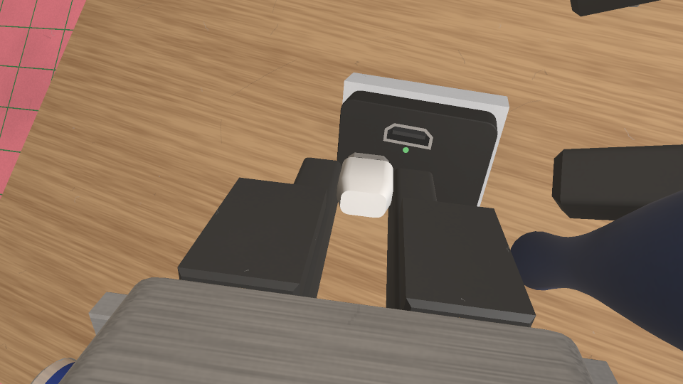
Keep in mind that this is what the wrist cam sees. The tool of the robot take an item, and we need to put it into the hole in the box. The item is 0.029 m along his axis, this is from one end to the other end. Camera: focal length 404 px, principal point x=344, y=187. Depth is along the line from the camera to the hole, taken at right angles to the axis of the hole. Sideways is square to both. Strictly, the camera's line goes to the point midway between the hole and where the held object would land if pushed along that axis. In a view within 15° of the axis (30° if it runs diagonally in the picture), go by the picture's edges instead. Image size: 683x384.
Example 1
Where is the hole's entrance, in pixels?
x=408, y=135
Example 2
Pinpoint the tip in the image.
x=368, y=159
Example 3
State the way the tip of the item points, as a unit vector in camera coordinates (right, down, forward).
[0.11, -0.50, 0.86]
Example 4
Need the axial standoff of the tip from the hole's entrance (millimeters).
8.1 mm
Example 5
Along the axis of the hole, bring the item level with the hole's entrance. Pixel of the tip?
x=373, y=150
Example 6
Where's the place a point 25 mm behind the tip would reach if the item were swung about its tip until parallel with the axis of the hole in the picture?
x=348, y=195
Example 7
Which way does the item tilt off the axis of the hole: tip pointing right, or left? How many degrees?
Left, 10°
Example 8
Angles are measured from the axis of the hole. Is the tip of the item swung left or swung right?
It's swung left.
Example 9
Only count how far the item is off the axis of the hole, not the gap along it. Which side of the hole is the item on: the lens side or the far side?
the far side
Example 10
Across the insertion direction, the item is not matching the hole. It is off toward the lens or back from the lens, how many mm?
Back from the lens, 10.7 mm.
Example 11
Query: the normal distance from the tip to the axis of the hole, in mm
13.7 mm
